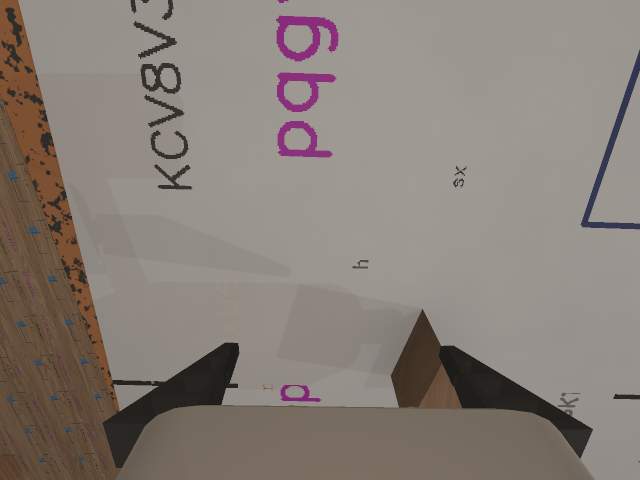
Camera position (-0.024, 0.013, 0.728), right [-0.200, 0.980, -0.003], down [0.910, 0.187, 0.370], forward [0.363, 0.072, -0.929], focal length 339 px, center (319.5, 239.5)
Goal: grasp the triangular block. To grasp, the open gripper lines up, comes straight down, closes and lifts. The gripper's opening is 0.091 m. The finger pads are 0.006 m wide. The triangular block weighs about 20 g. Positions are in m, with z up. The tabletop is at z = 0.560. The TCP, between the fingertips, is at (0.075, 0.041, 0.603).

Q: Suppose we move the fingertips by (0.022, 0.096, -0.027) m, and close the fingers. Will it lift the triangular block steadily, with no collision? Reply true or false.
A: false

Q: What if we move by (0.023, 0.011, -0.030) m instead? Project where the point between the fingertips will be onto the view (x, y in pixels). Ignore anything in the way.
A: (347, 350)

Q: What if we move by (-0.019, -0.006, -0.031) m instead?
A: (332, 278)

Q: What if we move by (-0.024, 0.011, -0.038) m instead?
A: (366, 269)

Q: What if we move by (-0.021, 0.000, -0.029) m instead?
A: (345, 278)

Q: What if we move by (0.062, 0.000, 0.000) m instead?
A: (313, 443)

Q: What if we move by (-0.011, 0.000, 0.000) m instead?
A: (344, 329)

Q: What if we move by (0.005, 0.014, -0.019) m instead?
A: (362, 336)
